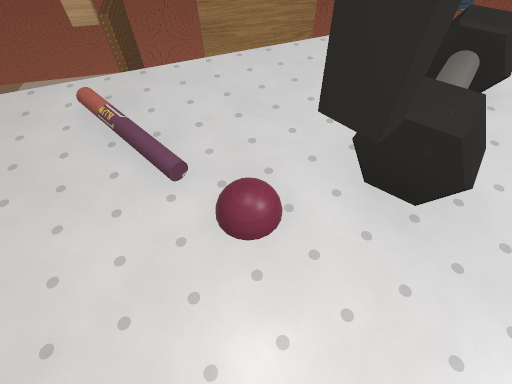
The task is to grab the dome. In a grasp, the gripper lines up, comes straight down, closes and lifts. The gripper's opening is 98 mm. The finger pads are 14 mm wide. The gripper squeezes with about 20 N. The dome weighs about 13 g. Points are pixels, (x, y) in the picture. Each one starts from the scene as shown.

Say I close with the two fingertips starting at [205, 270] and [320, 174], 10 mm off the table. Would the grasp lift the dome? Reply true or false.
false

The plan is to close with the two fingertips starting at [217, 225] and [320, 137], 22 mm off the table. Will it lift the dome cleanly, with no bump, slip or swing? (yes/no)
no
